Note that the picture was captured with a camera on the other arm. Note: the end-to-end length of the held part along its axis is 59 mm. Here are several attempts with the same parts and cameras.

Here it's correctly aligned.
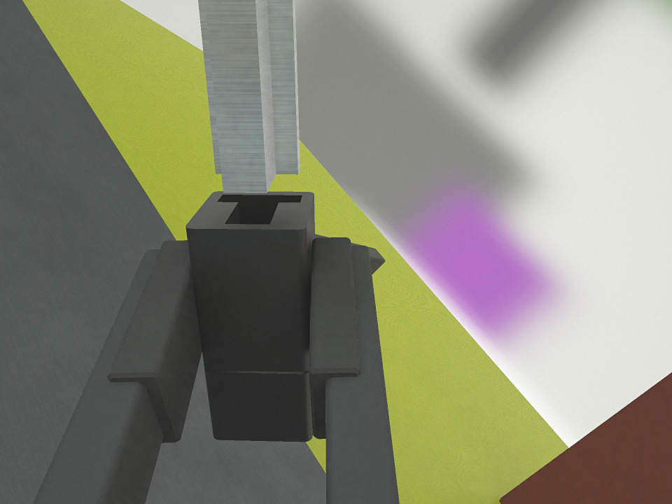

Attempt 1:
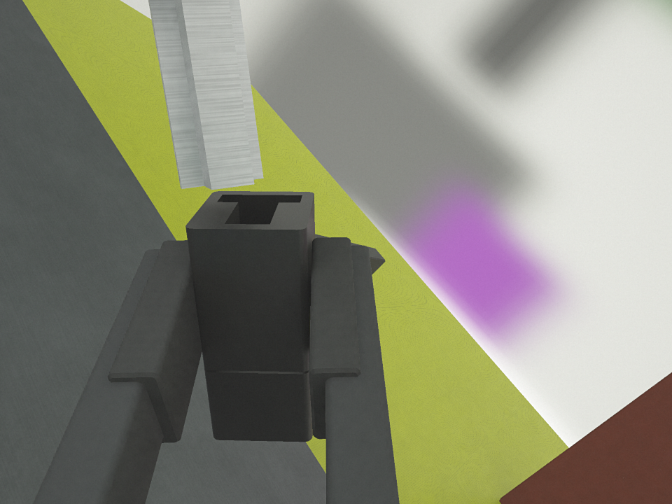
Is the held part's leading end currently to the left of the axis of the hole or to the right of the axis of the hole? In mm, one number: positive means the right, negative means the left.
-5
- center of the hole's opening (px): (255, 208)
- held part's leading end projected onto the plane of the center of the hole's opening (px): (228, 205)
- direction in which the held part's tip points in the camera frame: [0.10, 0.97, 0.22]

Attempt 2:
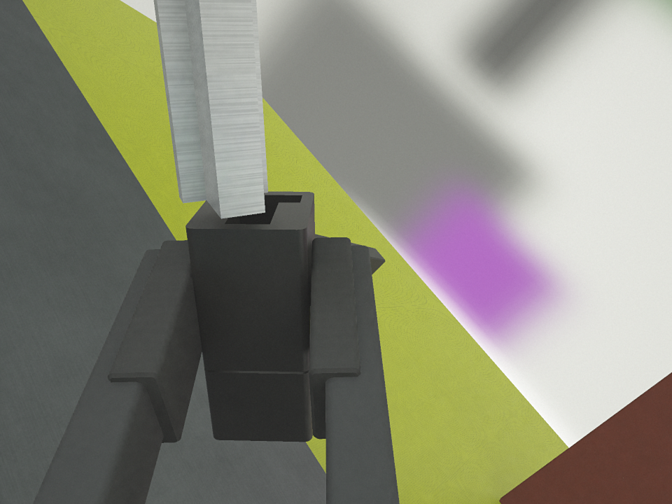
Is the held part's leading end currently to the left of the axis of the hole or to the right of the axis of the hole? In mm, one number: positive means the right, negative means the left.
-4
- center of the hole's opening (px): (255, 208)
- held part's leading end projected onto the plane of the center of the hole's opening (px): (233, 216)
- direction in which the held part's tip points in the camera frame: [0.01, 0.92, 0.38]

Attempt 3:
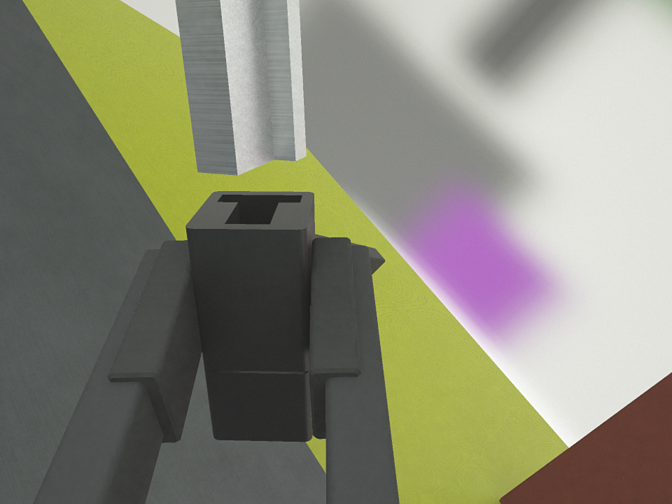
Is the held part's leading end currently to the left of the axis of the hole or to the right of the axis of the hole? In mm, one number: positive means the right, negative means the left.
-1
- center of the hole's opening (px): (255, 208)
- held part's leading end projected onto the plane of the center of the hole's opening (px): (248, 219)
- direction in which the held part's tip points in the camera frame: [0.02, 0.92, 0.38]

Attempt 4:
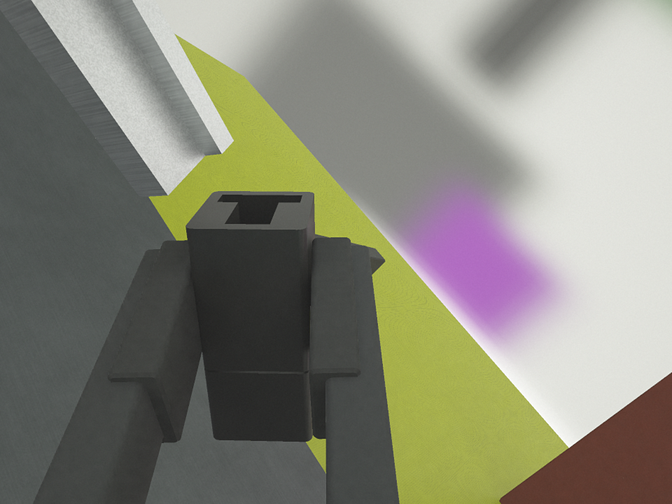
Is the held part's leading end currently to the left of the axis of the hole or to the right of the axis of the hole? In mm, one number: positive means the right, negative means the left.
-13
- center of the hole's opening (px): (255, 208)
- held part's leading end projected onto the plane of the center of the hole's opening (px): (184, 207)
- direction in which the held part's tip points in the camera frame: [0.35, 0.72, 0.60]
